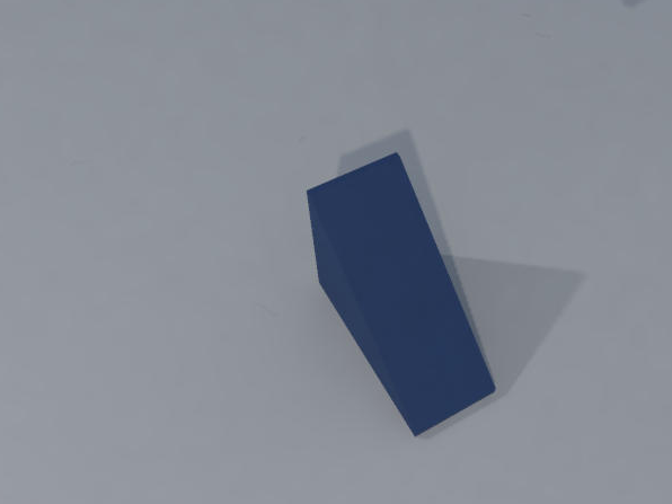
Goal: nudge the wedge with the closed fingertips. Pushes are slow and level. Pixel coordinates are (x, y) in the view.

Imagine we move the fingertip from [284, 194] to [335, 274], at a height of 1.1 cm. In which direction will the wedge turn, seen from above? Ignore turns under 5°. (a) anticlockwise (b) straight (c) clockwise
a
